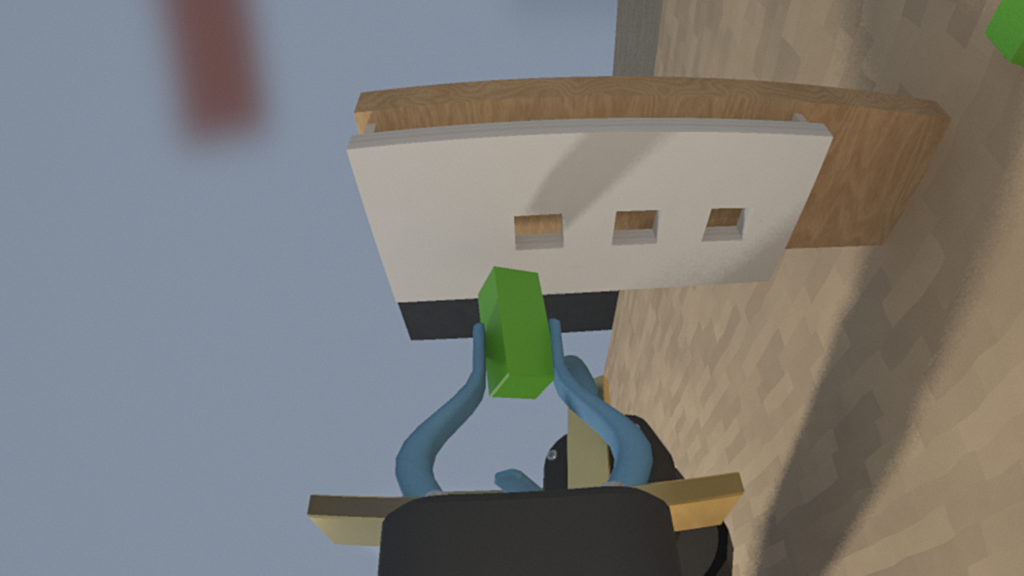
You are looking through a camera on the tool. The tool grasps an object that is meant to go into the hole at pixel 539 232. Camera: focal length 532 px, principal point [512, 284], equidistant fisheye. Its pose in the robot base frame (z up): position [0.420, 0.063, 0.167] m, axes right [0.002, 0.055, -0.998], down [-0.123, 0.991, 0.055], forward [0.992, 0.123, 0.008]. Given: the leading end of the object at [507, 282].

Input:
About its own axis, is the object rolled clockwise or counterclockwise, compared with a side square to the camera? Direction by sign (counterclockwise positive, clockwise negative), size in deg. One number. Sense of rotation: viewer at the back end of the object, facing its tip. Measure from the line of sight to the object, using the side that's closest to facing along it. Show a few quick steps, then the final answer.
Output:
Across its tip, its midline runs from [486, 279] to [527, 285]
Square to the camera, that would run from [485, 285] to [528, 279]
So it's rolled about 27° clockwise
=> -27
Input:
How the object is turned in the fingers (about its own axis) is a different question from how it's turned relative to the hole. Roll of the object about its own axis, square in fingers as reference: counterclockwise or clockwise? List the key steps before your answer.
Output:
Across its tip, its midline runs from [486, 279] to [527, 285]
Square in the fingers, that would run from [485, 285] to [528, 279]
So it's rolled about 24° clockwise
=> Clockwise
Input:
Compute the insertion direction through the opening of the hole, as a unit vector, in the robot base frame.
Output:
[0.72, -0.70, 0.00]
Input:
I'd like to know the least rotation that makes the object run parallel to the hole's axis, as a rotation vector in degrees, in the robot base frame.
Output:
[3, 3, 3]
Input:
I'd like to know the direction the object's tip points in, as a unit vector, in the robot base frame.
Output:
[0.68, -0.73, 0.08]
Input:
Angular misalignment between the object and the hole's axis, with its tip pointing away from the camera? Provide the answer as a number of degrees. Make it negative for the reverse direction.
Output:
-3
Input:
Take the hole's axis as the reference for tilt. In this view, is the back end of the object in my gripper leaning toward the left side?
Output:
No
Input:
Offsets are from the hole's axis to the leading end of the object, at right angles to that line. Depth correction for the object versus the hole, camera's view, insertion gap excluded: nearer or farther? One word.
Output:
nearer
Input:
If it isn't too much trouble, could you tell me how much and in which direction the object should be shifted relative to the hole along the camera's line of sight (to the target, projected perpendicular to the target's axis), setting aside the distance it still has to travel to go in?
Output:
10.4 mm toward the camera
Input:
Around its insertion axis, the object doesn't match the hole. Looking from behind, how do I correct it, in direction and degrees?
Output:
Counter-clockwise by 24°
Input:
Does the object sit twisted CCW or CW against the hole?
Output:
It sits twisted 24° CW.
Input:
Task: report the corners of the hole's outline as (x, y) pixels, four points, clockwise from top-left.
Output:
[513, 216], [565, 213], [563, 248], [515, 250]
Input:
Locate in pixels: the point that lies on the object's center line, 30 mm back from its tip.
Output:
[519, 367]
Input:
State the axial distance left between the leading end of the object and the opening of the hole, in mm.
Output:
10.6 mm
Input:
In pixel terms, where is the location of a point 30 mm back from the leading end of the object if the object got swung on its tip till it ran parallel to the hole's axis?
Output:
[510, 365]
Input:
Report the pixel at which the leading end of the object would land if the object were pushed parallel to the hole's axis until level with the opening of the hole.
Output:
[506, 257]
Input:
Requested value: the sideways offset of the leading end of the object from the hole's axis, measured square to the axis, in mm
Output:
15.2 mm
